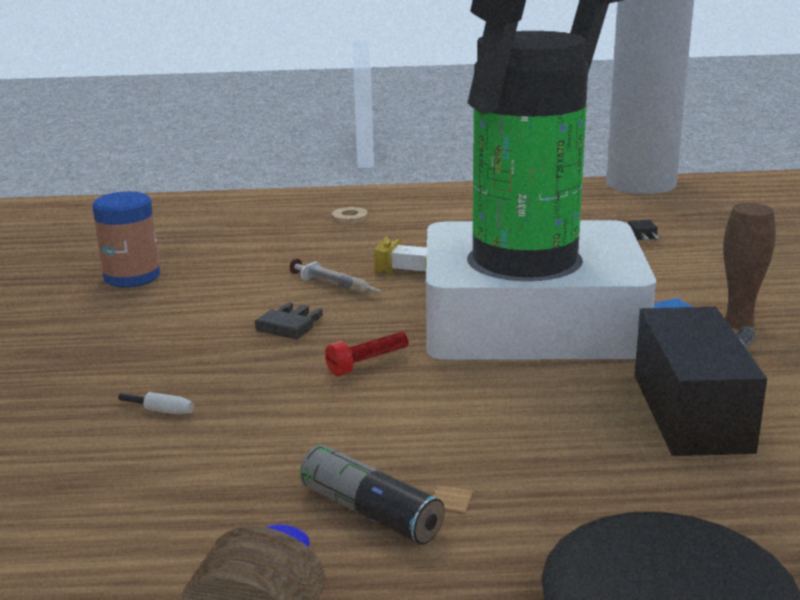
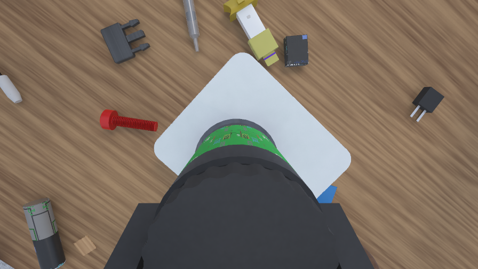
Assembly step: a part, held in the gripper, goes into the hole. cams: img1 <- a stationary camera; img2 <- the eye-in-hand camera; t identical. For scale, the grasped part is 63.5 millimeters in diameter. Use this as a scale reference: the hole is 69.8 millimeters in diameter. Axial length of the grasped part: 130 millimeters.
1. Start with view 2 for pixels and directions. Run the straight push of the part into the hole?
Yes. It's lined up and straight, so slide it straight in.
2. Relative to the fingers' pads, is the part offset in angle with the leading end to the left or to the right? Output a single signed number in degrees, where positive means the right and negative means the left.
-1
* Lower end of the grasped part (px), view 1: (524, 258)
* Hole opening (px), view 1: (524, 259)
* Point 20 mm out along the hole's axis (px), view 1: (525, 227)
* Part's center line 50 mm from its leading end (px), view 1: (527, 178)
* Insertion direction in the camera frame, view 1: [0.02, 0.91, 0.41]
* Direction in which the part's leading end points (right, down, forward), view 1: [0.02, 0.91, 0.41]
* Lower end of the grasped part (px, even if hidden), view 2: (236, 160)
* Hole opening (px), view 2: (236, 160)
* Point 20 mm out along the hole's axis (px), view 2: (236, 167)
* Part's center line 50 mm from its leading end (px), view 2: (237, 180)
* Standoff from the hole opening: 0.2 mm
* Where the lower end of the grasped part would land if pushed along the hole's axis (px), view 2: (236, 160)
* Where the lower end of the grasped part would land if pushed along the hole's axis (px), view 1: (524, 259)
